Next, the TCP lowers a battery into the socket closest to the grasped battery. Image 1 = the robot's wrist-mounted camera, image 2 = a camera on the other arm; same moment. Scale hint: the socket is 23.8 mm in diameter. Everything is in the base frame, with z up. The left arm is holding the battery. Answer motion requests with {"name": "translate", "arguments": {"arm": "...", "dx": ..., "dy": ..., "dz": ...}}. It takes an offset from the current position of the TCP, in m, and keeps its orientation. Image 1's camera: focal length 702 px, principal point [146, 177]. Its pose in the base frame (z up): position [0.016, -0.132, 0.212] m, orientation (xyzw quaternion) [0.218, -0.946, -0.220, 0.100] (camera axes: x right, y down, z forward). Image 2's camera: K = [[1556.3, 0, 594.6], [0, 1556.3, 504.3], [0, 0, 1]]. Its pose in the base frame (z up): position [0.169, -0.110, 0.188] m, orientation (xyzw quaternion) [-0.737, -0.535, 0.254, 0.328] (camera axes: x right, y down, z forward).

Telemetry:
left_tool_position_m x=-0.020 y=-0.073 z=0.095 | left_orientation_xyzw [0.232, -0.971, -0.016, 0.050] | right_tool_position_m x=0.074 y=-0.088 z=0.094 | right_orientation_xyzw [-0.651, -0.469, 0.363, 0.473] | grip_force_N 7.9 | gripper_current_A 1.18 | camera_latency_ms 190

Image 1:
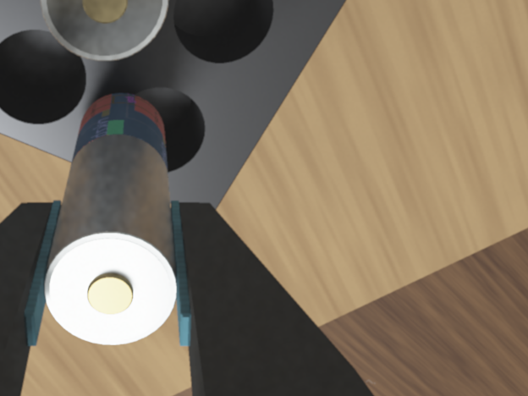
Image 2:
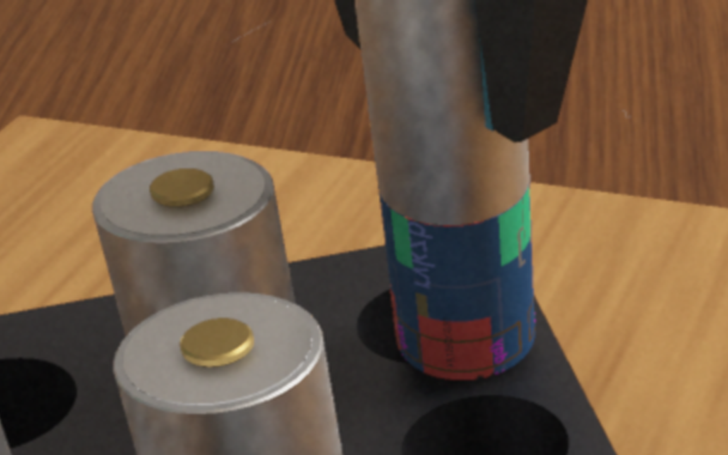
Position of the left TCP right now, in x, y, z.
x=-0.020 y=-0.073 z=0.095
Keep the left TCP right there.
{"name": "translate", "arguments": {"arm": "left", "dx": 0.000, "dy": 0.000, "dz": 0.000}}
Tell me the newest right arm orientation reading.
[-0.651, -0.469, 0.363, 0.473]
